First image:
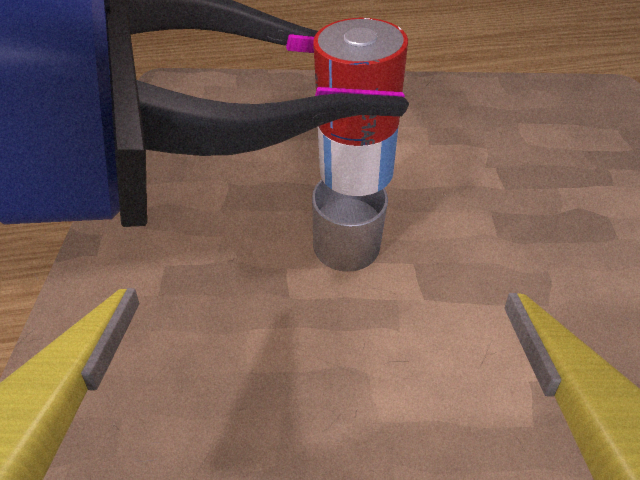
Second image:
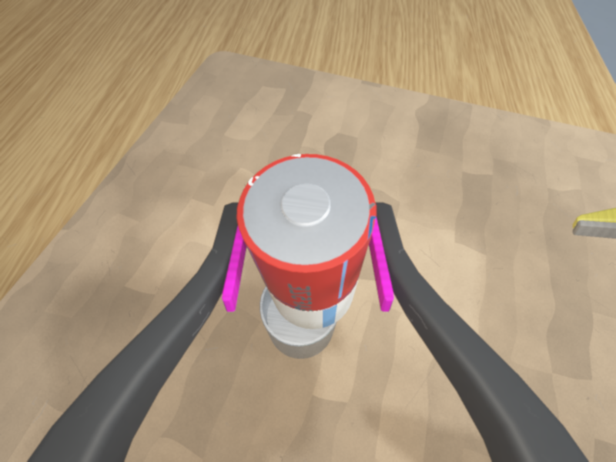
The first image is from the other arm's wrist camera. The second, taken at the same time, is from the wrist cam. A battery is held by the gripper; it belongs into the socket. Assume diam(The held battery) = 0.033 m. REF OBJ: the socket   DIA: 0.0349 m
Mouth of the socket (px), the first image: (349, 196)
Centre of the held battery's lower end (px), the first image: (356, 170)
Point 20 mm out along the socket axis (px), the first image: (352, 166)
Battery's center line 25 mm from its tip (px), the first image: (357, 124)
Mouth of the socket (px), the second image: (299, 303)
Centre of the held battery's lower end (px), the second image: (312, 287)
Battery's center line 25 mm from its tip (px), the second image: (310, 264)
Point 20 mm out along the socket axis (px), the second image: (298, 289)
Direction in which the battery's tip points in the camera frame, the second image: [0.04, 0.48, 0.88]
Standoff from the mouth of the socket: 23 mm
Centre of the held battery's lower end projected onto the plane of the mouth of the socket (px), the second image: (312, 304)
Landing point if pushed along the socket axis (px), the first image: (353, 204)
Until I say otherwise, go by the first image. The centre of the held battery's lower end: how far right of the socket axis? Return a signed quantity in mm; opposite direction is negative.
+2
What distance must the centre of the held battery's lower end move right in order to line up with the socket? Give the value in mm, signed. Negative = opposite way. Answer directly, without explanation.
-2
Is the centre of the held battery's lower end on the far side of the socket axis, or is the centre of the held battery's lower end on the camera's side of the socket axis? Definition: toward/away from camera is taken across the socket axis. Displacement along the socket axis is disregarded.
Camera's side
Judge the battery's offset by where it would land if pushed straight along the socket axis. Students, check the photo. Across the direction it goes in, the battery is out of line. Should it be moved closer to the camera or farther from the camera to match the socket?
Farther
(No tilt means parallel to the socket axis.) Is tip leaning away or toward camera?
toward
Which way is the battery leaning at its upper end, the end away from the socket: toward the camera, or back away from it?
Back away from it
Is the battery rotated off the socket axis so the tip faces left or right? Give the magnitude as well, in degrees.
2° right
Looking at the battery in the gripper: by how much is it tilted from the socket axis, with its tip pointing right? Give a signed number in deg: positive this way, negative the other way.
+2
